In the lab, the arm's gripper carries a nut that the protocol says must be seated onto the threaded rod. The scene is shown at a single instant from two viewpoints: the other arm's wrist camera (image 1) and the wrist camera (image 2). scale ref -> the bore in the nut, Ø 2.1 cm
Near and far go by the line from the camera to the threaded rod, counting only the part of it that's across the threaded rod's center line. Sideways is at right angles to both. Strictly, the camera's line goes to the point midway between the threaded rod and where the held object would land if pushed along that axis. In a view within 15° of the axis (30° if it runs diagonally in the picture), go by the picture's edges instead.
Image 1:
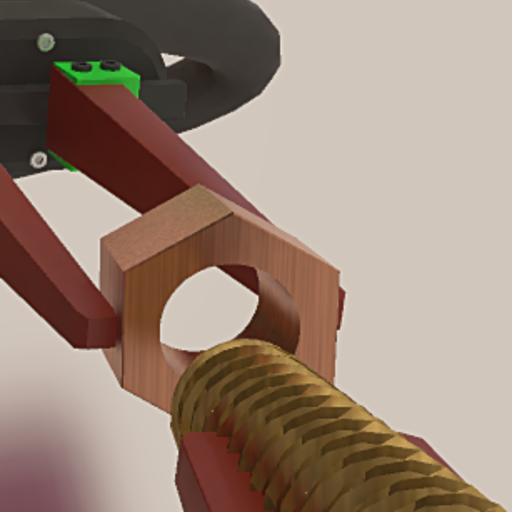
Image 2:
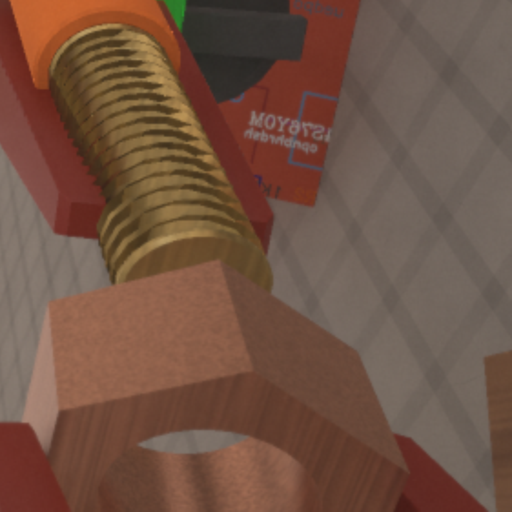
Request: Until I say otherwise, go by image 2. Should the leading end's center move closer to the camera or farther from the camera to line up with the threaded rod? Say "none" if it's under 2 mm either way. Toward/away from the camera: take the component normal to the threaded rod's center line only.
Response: farther

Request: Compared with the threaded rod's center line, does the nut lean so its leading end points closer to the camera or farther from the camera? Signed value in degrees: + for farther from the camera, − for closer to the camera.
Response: 5

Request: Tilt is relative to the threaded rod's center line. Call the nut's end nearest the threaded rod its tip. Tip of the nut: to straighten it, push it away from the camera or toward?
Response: Toward

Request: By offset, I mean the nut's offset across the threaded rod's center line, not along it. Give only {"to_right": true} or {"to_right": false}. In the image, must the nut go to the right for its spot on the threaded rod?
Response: {"to_right": true}

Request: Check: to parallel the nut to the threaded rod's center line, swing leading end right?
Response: no

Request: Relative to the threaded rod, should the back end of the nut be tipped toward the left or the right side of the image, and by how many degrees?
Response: Toward the right side, 4 degrees
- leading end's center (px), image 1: (229, 330)
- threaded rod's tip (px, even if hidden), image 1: (239, 408)
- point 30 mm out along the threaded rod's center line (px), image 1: (155, 330)
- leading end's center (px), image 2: (179, 386)
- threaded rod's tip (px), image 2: (194, 290)
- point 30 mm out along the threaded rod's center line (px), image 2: (272, 485)
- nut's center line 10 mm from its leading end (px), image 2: (195, 453)
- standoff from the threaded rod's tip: 20 mm
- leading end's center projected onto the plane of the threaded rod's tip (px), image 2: (138, 267)
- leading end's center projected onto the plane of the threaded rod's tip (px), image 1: (296, 382)

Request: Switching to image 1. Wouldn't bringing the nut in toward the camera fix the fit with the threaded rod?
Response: Yes

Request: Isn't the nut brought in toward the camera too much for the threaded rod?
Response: No
